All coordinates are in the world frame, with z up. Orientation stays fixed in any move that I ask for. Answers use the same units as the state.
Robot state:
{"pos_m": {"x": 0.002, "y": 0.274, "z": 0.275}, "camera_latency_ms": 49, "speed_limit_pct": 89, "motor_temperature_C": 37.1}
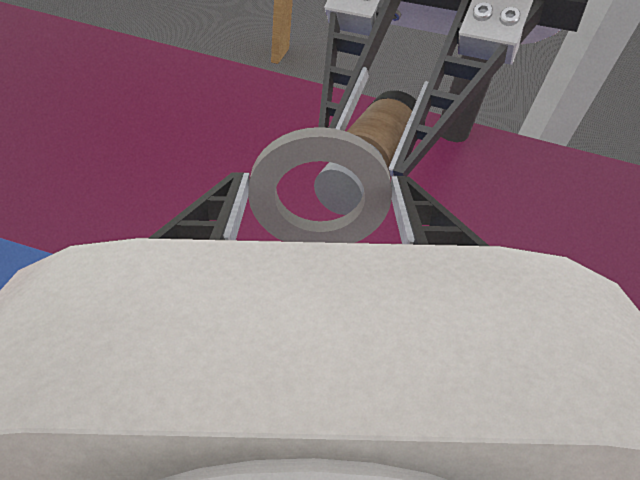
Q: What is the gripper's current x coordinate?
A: 0.002

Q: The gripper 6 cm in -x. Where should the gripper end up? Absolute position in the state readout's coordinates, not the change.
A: {"x": -0.058, "y": 0.274, "z": 0.275}

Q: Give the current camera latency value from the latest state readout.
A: 49 ms
